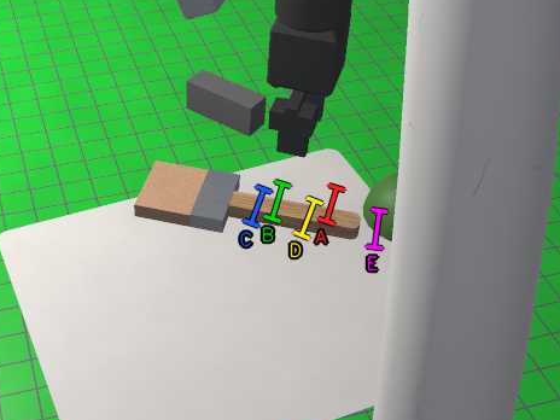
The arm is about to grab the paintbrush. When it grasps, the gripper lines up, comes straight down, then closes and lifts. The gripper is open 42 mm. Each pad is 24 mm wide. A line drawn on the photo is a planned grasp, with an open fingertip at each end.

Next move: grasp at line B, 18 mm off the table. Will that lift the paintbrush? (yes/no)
no
